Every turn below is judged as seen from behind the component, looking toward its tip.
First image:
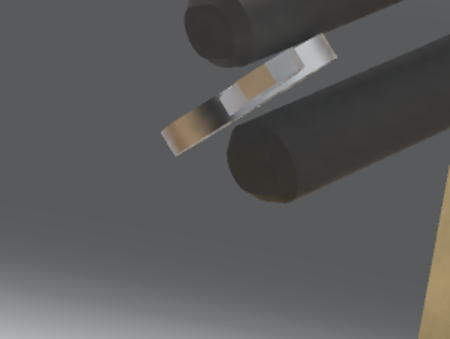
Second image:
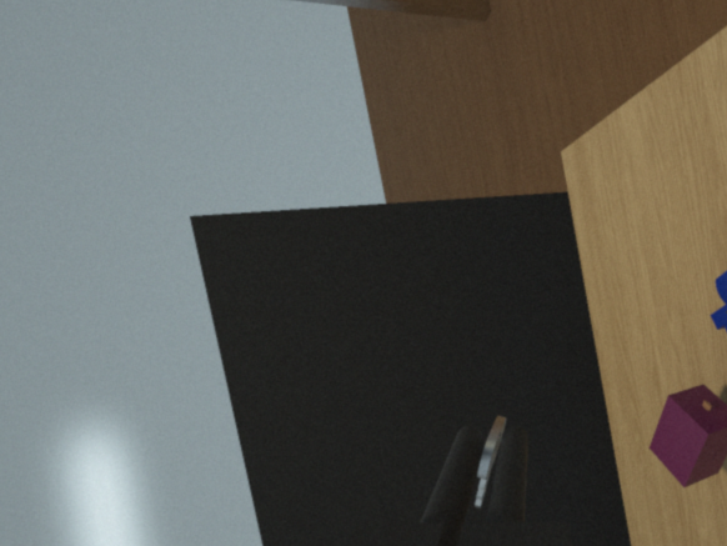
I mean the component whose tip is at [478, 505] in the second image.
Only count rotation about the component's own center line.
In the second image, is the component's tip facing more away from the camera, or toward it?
Away
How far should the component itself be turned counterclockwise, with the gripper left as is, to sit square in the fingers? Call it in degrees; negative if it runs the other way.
13
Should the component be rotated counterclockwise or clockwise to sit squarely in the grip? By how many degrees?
Counterclockwise, 13°
